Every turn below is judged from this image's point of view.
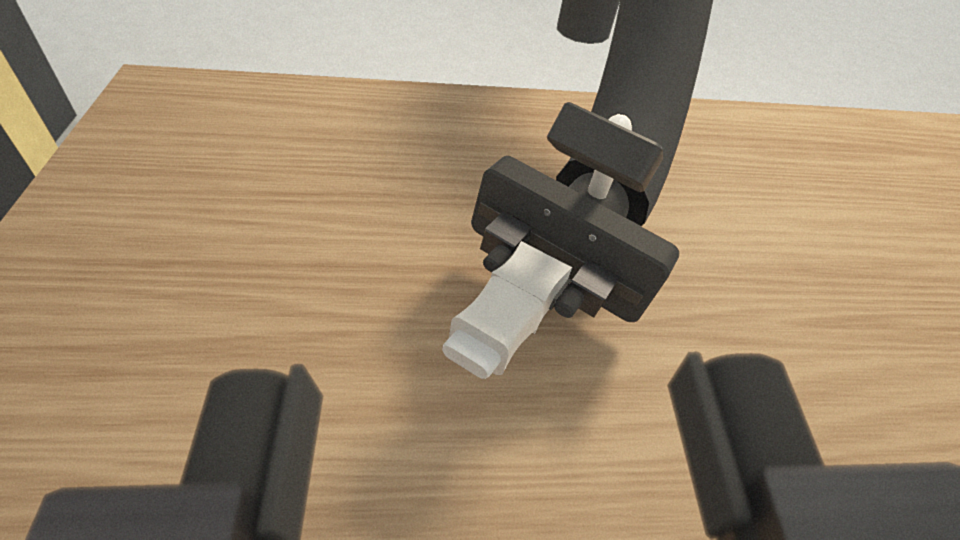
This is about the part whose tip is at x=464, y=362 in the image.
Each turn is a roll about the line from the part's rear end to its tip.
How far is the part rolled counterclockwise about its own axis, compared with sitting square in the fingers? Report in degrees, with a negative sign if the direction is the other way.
4
